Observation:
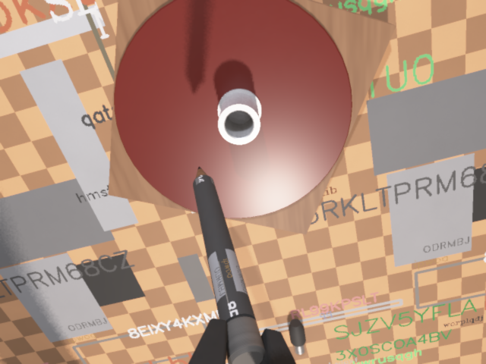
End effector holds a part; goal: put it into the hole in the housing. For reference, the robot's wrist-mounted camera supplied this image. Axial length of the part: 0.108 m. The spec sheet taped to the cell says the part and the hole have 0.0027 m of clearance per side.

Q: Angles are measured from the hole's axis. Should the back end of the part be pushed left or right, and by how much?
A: Left, 14°
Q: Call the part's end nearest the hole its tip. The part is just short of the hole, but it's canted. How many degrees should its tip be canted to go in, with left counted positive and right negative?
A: -14°
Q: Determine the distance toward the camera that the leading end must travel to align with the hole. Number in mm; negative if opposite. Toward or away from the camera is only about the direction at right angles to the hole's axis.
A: 22
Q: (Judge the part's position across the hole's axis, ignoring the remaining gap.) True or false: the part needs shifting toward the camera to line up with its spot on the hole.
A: True
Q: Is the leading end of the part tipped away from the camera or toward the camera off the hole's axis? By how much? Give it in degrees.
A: 0°
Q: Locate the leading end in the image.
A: [199, 167]
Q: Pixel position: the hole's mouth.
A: [239, 125]
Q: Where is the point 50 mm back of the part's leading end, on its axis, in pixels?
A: [213, 225]
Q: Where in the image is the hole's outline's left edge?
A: [224, 122]
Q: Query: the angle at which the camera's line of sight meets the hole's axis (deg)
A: 19°
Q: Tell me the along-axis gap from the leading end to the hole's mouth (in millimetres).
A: 16 mm
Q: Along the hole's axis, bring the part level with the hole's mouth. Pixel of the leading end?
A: [202, 155]
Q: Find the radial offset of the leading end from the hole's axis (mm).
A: 28 mm
